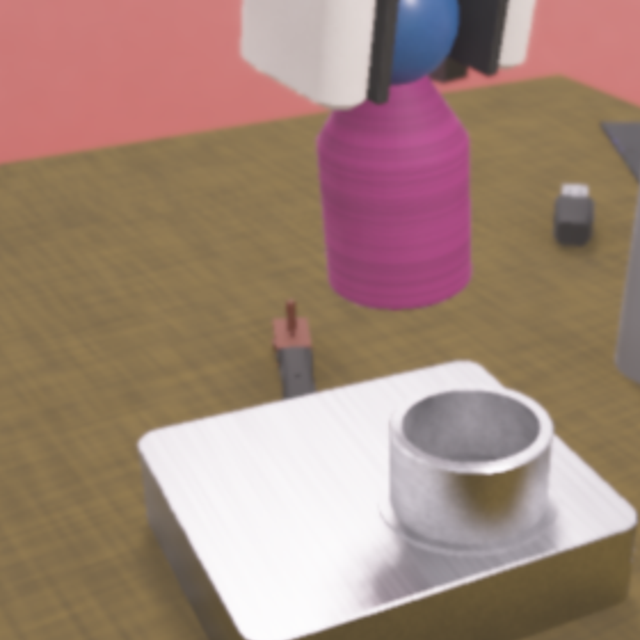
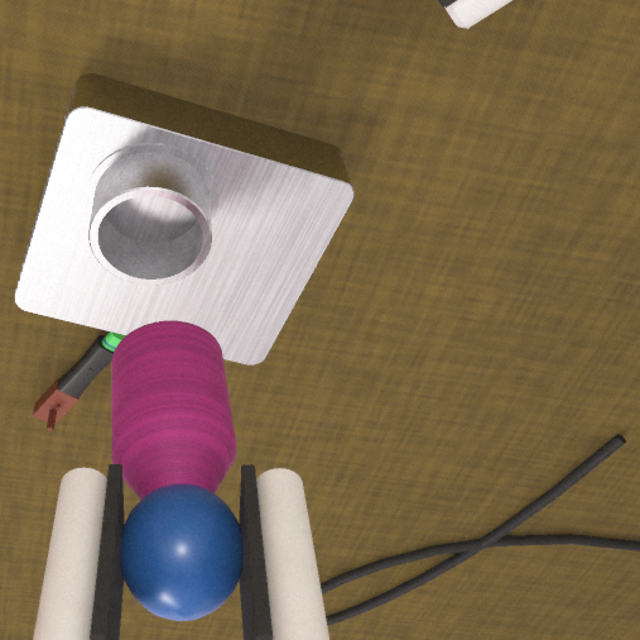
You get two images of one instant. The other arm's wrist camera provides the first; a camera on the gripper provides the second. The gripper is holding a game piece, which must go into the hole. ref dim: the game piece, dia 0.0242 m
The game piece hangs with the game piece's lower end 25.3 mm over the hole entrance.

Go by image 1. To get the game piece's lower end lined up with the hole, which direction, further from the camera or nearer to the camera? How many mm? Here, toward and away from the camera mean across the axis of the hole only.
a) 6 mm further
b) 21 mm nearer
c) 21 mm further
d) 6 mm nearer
d

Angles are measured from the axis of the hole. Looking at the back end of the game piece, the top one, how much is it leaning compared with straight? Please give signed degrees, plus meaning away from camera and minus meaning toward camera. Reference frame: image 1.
-3°

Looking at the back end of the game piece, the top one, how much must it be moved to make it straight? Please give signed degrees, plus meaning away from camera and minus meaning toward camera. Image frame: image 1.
+3°

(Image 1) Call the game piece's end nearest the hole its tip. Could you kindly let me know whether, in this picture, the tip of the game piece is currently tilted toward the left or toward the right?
The tip is tilted toward the right.

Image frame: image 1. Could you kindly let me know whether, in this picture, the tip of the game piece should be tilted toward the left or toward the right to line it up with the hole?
The tip should be tilted toward the left.
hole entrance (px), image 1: (471, 424)
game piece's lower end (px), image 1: (400, 276)
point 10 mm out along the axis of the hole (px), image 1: (473, 375)
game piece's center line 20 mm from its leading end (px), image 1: (394, 167)
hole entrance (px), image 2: (150, 239)
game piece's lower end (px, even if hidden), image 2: (167, 360)
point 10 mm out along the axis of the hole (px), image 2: (148, 266)
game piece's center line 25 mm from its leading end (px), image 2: (174, 455)
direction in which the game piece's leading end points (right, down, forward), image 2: [-0.07, -0.56, 0.83]
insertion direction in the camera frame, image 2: [0.00, -0.56, 0.83]
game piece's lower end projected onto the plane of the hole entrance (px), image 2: (169, 283)
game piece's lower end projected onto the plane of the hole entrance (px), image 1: (400, 404)

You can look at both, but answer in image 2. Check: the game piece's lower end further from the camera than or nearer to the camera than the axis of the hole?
further

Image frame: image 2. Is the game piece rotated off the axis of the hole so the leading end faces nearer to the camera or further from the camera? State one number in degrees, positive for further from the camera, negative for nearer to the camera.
0
